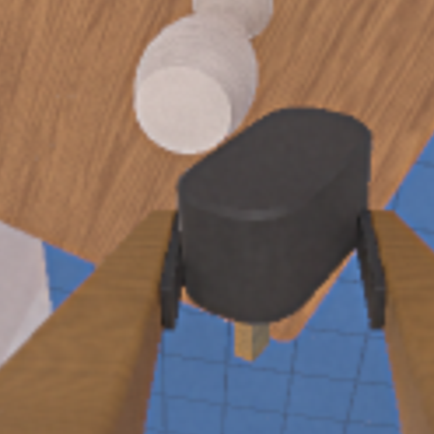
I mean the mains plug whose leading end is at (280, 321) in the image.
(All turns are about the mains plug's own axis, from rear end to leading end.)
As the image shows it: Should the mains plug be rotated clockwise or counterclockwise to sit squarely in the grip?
counterclockwise

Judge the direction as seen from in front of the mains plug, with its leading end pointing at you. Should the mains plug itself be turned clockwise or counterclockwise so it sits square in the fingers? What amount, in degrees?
clockwise, 31°
